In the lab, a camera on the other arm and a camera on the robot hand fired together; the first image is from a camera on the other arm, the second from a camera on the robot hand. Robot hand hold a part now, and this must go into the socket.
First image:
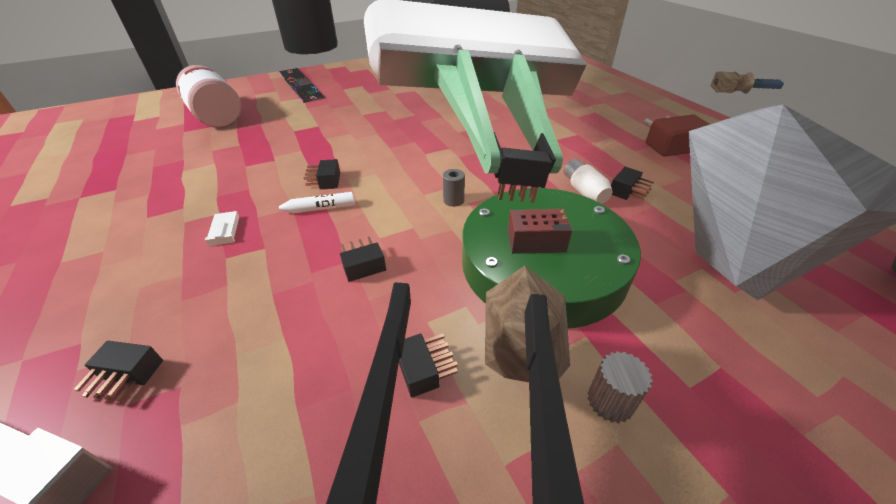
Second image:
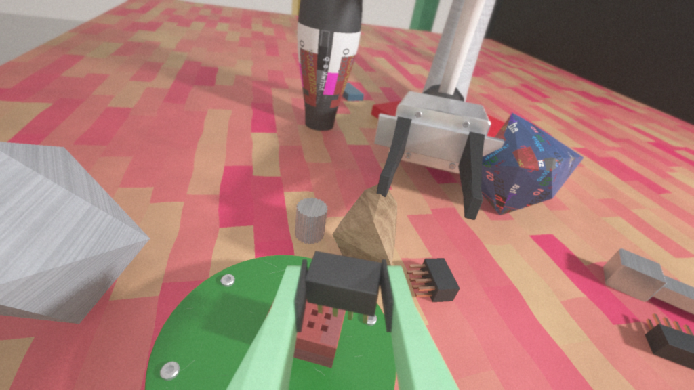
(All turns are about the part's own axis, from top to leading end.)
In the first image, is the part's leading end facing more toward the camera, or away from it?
away
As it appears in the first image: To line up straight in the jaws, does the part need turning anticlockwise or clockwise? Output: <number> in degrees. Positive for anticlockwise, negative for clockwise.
13
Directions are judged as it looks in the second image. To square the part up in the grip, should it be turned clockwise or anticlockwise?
anticlockwise
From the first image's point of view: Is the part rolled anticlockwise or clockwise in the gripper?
clockwise
